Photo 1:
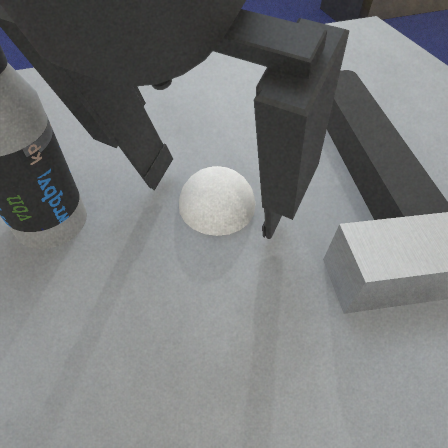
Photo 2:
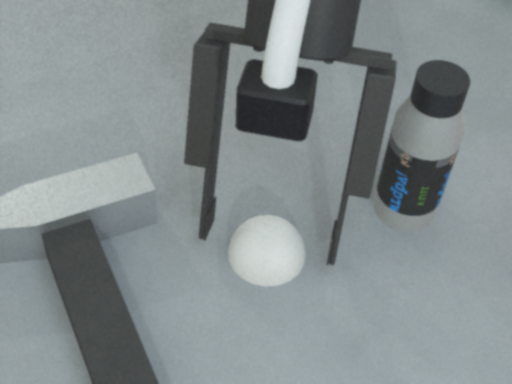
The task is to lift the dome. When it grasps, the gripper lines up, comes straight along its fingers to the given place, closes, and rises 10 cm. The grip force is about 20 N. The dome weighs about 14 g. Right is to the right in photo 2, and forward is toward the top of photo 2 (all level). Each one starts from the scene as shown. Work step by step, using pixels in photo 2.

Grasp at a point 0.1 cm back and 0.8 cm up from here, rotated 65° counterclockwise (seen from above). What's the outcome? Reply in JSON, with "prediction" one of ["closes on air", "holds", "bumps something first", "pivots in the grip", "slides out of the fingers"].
Open fingertips: (233, 274) and (304, 197)
Their height above the table: 1.8 cm
Way in: clear.
The fingers overlap it by 0.6 cm from their tips.
They meet a corner or a slope.
That's too steep for friction to hold.
Answer: {"prediction": "slides out of the fingers"}

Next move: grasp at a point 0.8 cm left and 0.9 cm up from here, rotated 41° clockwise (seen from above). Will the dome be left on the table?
Open fingertips: (219, 193) and (292, 273)
Their height above the table: 1.8 cm
Way in: clear.
The fingers overlap it by 0.7 cm from their tips.
They meet a corner or a slope.
That's too steep for friction to hold.
Answer: Yes
